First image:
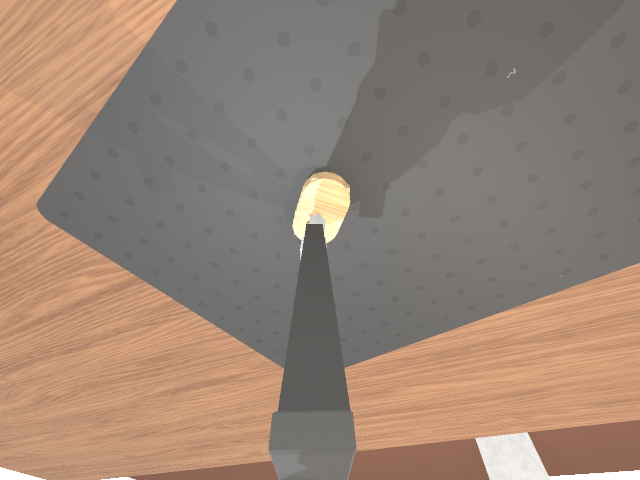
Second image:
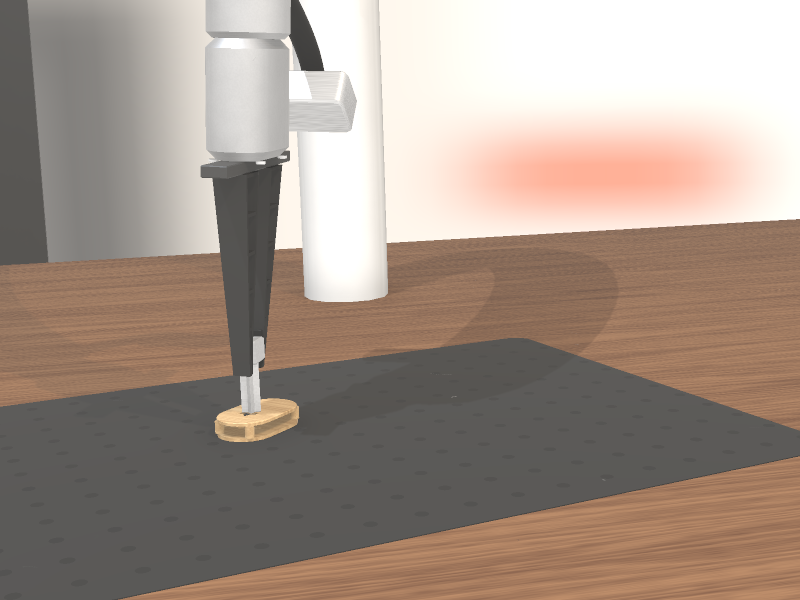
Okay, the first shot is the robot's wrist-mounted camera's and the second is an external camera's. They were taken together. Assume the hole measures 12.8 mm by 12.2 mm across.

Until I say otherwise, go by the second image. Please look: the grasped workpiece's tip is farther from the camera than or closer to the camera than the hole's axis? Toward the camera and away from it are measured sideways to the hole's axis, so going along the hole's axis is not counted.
farther
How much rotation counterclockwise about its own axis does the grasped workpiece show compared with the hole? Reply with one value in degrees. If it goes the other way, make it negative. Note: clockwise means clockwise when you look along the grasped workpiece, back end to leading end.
17.9
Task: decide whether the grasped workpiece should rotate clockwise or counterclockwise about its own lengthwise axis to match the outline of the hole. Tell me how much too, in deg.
clockwise, 17.9°
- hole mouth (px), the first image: (315, 220)
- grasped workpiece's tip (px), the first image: (317, 219)
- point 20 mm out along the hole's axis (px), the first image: (313, 239)
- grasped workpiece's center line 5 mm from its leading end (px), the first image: (316, 223)
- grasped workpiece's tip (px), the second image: (251, 411)
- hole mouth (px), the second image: (248, 412)
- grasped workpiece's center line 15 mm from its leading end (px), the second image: (250, 384)
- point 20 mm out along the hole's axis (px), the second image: (247, 376)
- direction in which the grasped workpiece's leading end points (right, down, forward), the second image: [0.03, 0.98, 0.19]
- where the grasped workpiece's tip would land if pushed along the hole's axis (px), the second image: (251, 411)
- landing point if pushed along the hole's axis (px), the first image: (317, 218)
